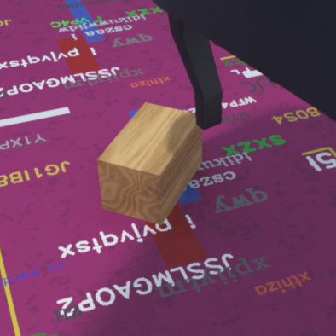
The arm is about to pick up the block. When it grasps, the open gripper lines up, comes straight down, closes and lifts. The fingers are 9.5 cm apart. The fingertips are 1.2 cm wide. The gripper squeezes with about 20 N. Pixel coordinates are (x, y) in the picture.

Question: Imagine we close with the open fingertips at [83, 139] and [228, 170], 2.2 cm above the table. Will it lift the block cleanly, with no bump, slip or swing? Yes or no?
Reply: Yes
